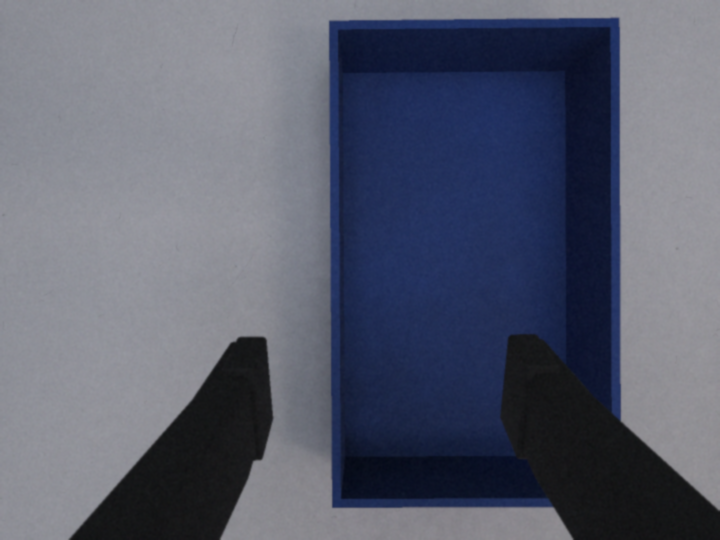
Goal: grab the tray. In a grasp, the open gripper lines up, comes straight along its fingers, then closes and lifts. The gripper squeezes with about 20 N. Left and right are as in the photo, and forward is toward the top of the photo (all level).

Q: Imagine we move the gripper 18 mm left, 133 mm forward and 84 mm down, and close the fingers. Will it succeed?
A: No.
